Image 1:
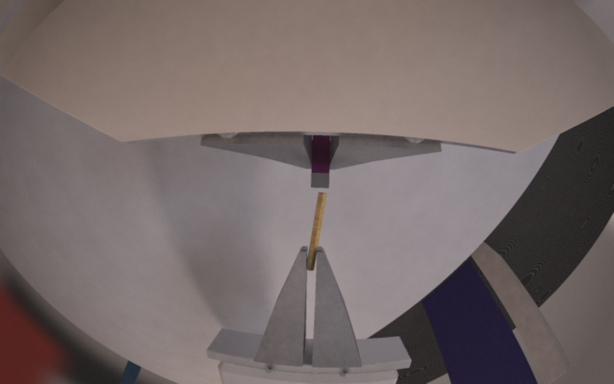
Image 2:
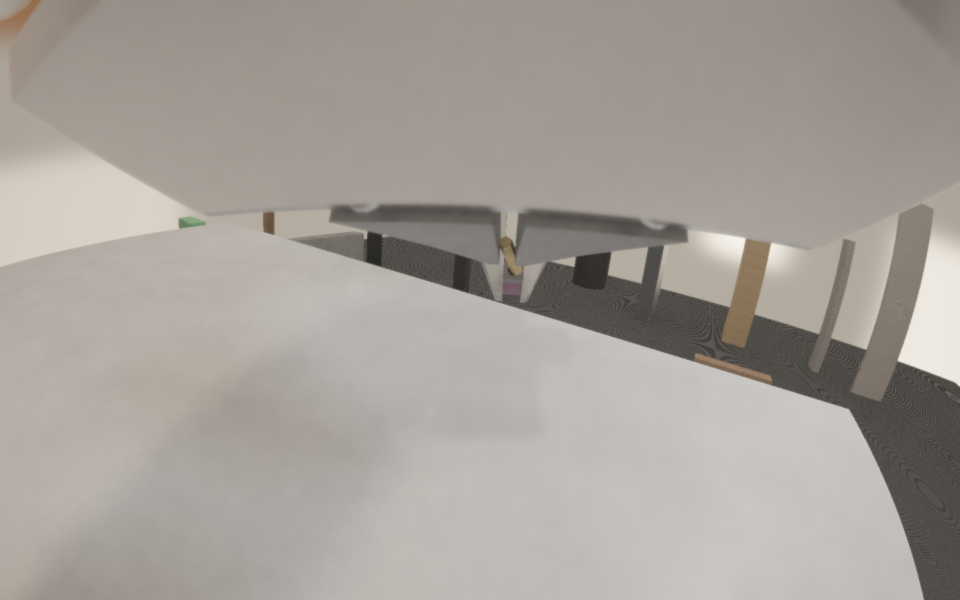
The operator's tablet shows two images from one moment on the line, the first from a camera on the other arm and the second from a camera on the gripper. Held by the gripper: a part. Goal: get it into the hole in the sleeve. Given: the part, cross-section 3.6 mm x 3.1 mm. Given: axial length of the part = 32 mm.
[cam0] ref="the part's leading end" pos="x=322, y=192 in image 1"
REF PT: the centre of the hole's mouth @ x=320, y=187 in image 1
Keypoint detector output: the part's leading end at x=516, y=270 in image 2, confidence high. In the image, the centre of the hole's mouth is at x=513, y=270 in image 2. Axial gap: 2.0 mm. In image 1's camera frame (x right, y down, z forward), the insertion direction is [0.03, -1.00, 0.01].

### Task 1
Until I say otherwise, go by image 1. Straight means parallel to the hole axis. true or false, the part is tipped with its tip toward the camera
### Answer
true
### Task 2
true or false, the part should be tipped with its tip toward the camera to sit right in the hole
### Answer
false
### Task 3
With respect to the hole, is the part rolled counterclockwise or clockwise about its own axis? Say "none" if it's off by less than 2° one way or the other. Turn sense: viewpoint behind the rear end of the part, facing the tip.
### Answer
Counterclockwise
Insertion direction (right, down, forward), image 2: [0.04, 0.19, 0.98]
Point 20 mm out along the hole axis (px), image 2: x=516, y=250
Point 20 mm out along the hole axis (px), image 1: x=318, y=238
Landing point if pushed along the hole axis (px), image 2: x=516, y=271
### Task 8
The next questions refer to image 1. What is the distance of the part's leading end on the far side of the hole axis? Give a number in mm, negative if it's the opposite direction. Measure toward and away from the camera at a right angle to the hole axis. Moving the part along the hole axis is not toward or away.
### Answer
0
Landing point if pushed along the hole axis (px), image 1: x=322, y=187
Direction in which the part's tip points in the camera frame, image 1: [0.16, -0.99, -0.06]
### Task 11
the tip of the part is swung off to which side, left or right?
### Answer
right
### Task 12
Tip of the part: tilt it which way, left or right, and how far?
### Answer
8° to the left
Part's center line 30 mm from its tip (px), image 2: x=506, y=244
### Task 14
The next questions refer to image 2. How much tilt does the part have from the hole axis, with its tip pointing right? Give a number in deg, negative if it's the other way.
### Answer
7
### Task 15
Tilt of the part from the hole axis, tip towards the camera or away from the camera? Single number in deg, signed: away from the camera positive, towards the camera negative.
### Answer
5
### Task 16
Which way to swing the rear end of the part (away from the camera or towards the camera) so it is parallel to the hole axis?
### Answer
Away
